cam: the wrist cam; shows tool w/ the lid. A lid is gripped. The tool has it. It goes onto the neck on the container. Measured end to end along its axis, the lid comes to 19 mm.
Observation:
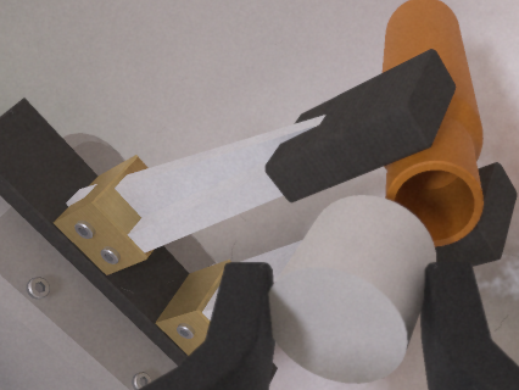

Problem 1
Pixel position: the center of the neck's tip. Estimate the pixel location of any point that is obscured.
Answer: [433, 206]
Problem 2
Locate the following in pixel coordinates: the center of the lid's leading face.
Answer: [372, 251]
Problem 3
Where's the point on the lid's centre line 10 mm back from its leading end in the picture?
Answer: [354, 288]
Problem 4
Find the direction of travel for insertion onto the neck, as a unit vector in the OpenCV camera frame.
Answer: [0.07, -0.59, 0.80]
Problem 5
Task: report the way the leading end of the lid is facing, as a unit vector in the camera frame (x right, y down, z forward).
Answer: [0.30, -0.59, 0.75]
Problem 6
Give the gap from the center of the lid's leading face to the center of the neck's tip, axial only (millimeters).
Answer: 8
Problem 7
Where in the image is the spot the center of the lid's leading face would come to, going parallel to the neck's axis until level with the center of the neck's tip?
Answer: [374, 224]
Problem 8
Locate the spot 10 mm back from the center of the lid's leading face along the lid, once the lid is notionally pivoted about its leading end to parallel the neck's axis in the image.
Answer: [370, 289]
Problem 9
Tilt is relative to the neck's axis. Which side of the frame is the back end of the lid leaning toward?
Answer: Left
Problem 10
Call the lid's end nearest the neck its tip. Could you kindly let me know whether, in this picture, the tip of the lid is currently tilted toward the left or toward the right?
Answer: The tip is tilted toward the right.
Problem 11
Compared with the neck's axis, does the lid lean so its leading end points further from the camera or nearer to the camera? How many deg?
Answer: 1.0° nearer
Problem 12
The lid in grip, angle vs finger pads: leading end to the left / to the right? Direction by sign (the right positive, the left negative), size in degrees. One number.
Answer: 17.4
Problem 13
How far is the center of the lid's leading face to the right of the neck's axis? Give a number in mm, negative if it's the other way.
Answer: -10
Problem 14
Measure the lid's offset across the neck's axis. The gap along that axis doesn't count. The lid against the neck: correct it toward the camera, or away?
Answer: toward the camera
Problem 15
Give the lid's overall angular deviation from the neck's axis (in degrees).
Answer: 13.6
